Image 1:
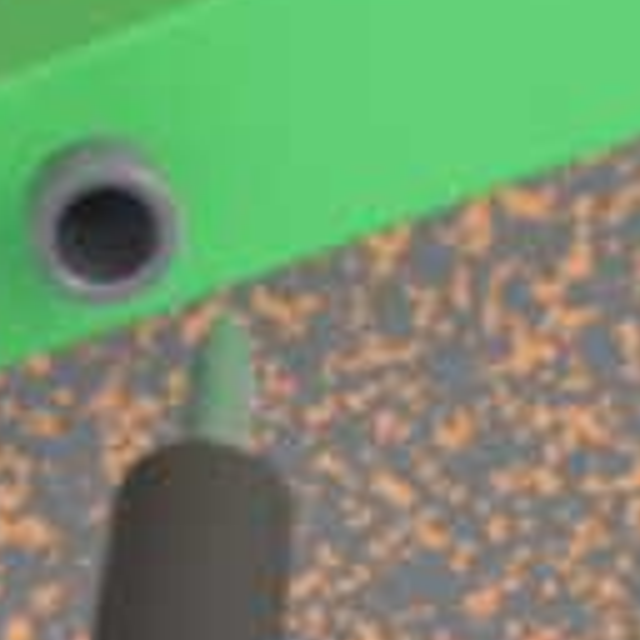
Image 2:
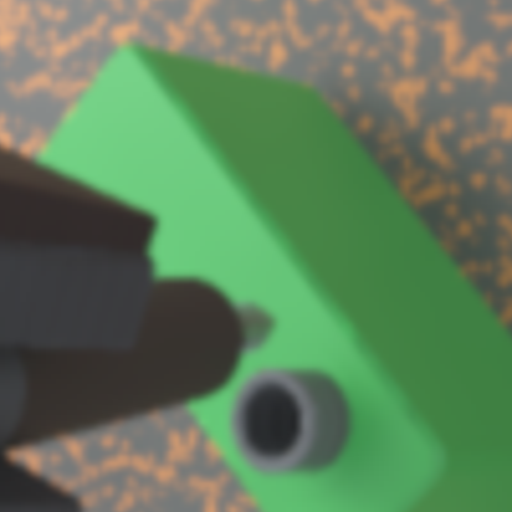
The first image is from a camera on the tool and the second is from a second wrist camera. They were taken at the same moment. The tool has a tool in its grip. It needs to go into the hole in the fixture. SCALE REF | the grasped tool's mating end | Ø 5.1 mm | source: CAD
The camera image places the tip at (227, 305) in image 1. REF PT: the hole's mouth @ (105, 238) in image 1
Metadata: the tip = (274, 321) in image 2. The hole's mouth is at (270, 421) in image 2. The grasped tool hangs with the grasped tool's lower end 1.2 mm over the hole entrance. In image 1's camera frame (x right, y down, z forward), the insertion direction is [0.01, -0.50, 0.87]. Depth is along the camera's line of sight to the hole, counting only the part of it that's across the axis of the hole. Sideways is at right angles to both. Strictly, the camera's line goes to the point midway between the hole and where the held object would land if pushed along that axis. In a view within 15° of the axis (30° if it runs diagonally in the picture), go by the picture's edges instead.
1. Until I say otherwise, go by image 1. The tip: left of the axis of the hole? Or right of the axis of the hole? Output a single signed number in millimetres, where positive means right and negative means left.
7.0
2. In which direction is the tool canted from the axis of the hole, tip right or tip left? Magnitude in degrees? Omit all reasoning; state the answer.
right, 14.9°
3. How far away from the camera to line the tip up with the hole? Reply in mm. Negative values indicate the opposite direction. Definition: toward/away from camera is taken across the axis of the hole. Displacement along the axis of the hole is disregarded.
-7.8
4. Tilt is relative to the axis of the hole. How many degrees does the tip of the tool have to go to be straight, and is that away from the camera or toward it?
8.2°, away from the camera
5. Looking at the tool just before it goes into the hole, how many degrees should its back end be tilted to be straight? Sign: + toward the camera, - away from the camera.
+8.2°
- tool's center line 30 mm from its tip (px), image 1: (194, 580)
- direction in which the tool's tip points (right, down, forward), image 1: [0.21, -0.67, 0.72]
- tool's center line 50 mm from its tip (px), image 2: (50, 364)
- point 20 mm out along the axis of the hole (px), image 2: (146, 422)
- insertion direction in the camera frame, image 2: [0.57, -0.02, 0.82]
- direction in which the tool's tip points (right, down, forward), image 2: [0.33, -0.13, 0.94]
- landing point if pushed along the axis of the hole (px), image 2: (281, 322)
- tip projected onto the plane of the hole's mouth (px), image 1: (224, 299)
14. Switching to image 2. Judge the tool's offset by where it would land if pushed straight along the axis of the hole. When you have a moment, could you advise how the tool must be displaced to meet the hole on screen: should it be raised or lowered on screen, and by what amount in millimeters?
Lowered, 10.4 mm
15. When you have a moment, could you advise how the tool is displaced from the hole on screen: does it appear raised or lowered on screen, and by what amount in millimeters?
Raised, 10.4 mm
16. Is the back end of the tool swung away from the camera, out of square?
No
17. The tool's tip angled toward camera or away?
away
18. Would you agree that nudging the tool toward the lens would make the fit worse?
Yes
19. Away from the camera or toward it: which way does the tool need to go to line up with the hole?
away
